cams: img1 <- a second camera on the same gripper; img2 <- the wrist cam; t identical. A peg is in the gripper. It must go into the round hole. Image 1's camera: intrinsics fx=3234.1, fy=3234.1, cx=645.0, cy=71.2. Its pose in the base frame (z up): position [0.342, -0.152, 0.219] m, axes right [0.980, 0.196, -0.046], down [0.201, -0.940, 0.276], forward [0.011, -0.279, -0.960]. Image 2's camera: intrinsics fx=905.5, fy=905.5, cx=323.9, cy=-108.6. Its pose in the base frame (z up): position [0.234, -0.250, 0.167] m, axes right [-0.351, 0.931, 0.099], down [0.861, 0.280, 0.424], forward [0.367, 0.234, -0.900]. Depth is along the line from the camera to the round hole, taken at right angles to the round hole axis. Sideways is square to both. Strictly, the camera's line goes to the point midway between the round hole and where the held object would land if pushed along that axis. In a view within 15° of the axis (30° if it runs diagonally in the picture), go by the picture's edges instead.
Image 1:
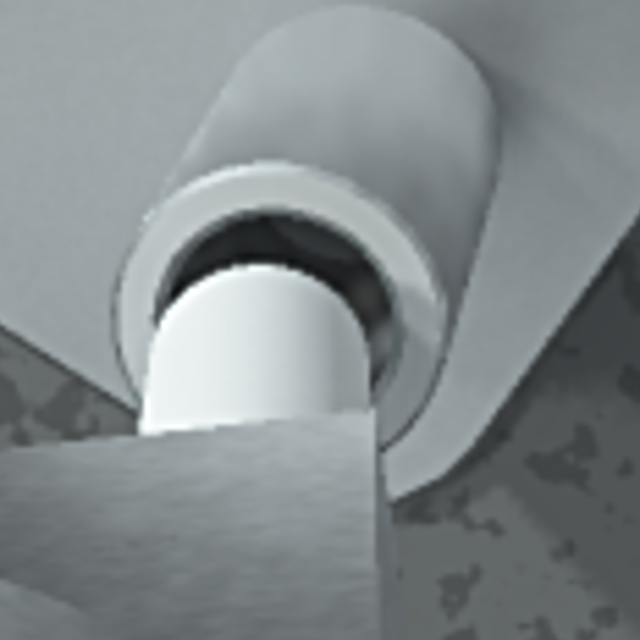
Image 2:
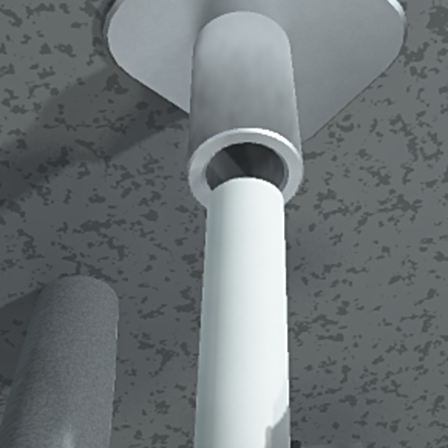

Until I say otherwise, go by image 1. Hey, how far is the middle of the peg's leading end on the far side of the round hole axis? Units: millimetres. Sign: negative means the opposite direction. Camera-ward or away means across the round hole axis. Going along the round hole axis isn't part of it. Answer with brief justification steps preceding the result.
Image 1: tip at (259, 361), round hole at (278, 327)
Image 2: tip at (245, 198), round hole at (245, 176)
Let g be the gap along the axis, d the offset away from image 1's camera, and s the offset to the right in image 1
s ≈ -0.2 mm
In image 1 it looks 2.0 mm out along the axis: 0.38 g + 0.92 d = 2.0
In image 2 it looks 3.1 mm out along the axis: 0.68 g - 0.4 d + 0.62 s = 3.1
Solving: g = 4.8 mm, d = 0.2 mm
Answer: 0.2

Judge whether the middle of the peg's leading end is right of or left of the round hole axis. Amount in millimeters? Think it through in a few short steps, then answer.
Tip at (259, 361), round hole at (278, 327)
Gap along the axis ≈ 4.8 mm
Pushed straight in, it lands at (274, 328)
Its miss has a component of 3.2 px left
Scale that way ≈ 18.88 px/mm
Offset = 3.2 / 18.88 = 0.2 mm
Answer: left, 0.2 mm

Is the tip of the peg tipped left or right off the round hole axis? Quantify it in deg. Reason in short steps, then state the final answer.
Tip at (259, 361)
10 mm back along its center line: (256, 438)
If it were straight, that would be at (227, 435)
The difference has a component of 28.0 px right
At about 20.58 px/mm, that's 28.0 / 20.58 = 1.4 mm
Its tail end leans asin(1.4 / 10) = 8° that way, so its tip points left
Answer: left, 8°

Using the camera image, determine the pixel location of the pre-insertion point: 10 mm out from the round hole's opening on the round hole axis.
(247, 397)

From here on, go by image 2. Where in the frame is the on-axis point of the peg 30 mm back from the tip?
(242, 402)

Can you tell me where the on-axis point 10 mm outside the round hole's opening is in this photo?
(246, 225)

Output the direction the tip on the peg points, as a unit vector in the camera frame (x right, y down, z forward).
[-0.06, -0.55, 0.84]

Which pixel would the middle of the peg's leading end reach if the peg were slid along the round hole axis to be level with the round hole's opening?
(245, 175)
